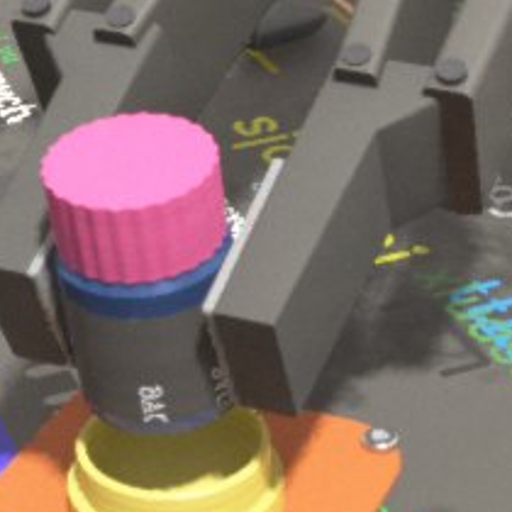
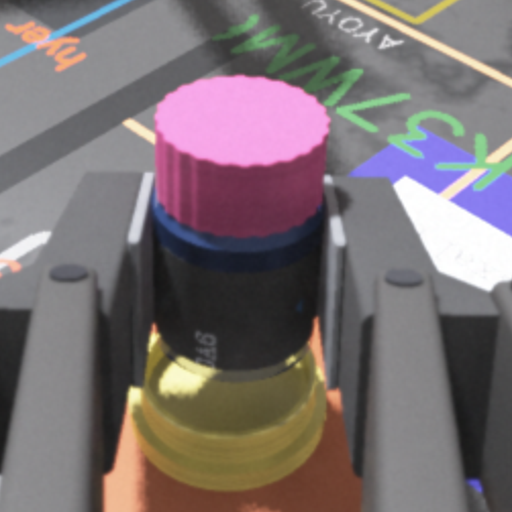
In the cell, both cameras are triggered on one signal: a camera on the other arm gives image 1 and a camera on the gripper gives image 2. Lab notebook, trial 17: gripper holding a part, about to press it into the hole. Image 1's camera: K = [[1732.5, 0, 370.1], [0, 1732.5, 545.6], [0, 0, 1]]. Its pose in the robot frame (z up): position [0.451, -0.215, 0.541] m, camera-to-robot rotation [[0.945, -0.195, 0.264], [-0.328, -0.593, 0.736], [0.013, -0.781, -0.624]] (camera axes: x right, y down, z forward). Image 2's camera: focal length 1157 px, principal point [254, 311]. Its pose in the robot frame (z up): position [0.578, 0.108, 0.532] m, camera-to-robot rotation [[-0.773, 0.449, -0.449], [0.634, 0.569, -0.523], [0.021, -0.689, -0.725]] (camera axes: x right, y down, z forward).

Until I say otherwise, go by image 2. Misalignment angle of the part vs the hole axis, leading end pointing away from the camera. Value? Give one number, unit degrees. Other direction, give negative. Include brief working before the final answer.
If it were straight, the part would be seen about 42° from end-on
It's seen about 49° from end-on
Its top leans 49 - 42 = 7° away from the camera, so its leading end points towards the camera
Answer: -7
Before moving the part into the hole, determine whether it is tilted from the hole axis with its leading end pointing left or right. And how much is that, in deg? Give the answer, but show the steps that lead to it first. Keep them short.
Leading end at [234, 336]
30 mm back along its center line: [239, 184]
If it were straight, that would be at [235, 198]
The difference has a component of 4.0 px right
At about 6.82 px/mm, that's 4.0 / 6.82 = 0.6 mm
Its top leans asin(0.6 / 30) = 1° that way, so its leading end points left
Answer: 1° left
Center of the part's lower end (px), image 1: [167, 389]
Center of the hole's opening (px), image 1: [173, 439]
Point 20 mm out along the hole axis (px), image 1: [165, 330]
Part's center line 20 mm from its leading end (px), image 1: [150, 284]
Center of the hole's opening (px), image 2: [228, 366]
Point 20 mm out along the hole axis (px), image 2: [228, 283]
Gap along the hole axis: 8.6 mm
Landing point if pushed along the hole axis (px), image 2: [233, 370]
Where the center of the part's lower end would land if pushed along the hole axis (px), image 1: [170, 434]
